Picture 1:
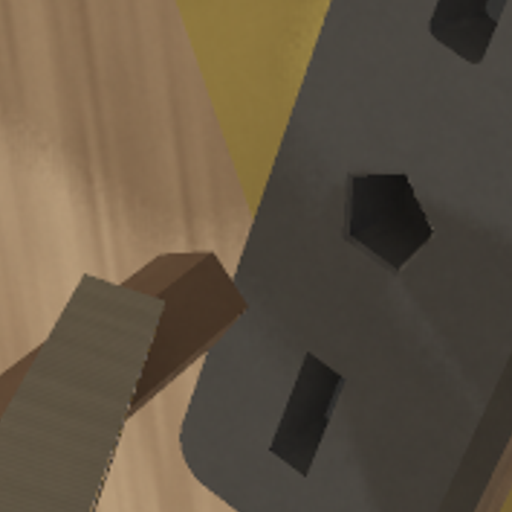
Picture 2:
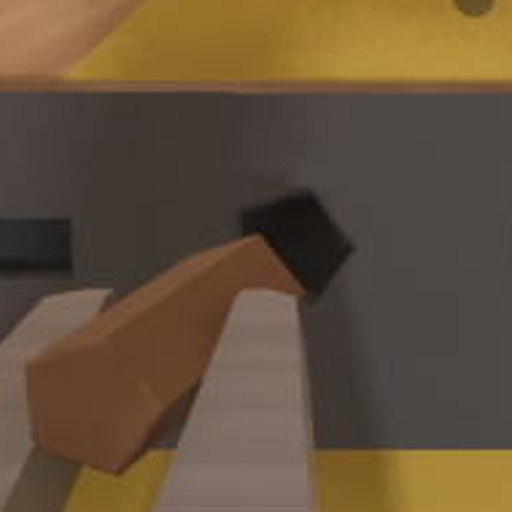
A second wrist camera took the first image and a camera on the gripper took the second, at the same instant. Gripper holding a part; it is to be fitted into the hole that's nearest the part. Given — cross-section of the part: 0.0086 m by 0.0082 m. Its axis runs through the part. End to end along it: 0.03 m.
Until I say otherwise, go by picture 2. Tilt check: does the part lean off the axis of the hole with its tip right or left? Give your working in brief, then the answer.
Tip at [245, 291]
20 mm back along its center line: [147, 363]
If it were straight, that would be at [163, 313]
The difference has a component of 18.7 px left
At about 15.9 px/mm, that's 18.7 / 15.9 = 1.2 mm
Its tail end leans asin(1.2 / 20) = 3° that way, so its tip points right
Final answer: Right
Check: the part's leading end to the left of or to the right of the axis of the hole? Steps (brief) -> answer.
Tip at [245, 291], hole at [290, 249]
Gap along the axis ≈ 30.6 mm
Pushed straight in, it lands at [336, 266]
Its miss has a component of 45.7 px right
Scale that way ≈ 11.61 px/mm
Offset = 45.7 / 11.61 = 3.9 mm
Final answer: Right
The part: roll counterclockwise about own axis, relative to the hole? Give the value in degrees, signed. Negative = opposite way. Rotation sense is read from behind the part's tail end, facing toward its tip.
0
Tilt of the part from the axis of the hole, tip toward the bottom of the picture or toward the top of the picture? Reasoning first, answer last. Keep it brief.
Tip at [245, 291]
20 mm back along its center line: [147, 363]
If it were straight, that would be at [163, 313]
The difference has a component of 51.1 px toward the bottom of the picture
At about 15.75 px/mm, that's 51.1 / 15.75 = 3.2 mm
Its tail end leans asin(3.2 / 20) = 9° that way, so its tip points toward the top of the picture
Final answer: Up
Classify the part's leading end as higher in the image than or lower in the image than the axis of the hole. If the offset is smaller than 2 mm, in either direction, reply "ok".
ok
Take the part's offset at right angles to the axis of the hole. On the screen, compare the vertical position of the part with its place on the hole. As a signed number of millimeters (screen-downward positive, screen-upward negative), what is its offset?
+1.5 mm
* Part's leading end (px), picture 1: [201, 291]
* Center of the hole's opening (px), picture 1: [385, 219]
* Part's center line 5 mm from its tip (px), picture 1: [168, 319]
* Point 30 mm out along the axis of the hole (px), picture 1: [180, 316]
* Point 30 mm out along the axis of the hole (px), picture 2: [192, 269]
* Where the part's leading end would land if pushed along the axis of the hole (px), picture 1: [410, 195]
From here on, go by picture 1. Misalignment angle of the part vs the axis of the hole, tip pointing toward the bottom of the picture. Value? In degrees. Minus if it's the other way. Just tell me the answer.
-10
